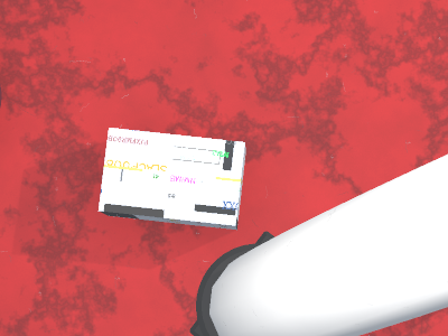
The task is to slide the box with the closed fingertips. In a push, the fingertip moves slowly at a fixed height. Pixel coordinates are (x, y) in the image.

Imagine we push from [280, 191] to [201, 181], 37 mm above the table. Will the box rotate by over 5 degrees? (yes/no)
no
